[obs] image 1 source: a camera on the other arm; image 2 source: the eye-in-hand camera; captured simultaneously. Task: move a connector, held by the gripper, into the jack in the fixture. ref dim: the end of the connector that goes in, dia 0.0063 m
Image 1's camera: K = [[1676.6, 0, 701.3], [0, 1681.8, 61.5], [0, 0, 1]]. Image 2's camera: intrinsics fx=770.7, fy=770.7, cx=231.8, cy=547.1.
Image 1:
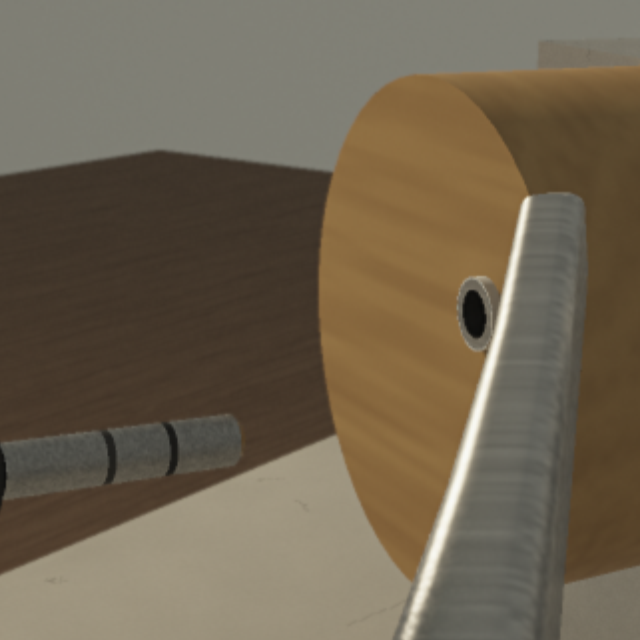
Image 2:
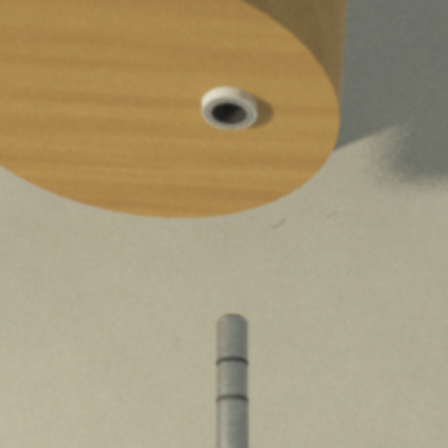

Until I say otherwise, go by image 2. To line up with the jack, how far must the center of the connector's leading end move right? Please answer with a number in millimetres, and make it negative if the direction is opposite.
-3.3

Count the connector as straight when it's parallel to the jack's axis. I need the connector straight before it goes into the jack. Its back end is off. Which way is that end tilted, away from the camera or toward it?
Toward the camera.

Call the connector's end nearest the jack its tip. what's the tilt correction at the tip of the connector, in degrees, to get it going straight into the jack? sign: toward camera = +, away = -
+3°

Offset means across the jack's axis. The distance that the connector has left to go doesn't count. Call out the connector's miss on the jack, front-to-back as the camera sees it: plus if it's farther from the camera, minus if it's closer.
+10.9 mm

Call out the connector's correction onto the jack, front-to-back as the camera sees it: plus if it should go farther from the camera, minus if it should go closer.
-10.9 mm

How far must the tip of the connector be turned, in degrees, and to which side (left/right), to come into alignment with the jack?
4 degrees, right

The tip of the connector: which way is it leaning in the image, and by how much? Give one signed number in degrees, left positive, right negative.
4°
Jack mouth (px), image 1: (474, 314)
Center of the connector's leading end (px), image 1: (237, 439)
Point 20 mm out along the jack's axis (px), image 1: (339, 332)
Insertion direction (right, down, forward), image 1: [0.81, -0.03, 0.59]
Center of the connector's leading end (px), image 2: (232, 317)
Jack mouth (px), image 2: (229, 113)
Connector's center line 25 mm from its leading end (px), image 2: (232, 441)
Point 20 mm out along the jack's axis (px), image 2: (221, 217)
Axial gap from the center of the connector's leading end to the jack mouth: 34.8 mm
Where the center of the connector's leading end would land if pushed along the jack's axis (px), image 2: (243, 147)
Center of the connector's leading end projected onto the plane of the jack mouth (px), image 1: (483, 397)

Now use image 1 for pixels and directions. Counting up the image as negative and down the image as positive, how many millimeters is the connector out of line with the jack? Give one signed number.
+11.3 mm

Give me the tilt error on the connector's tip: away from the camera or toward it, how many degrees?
Away from the camera, 5°

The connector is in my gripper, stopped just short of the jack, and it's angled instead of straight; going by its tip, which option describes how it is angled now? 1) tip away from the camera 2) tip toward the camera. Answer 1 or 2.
1

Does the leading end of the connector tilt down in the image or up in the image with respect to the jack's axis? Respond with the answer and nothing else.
Down
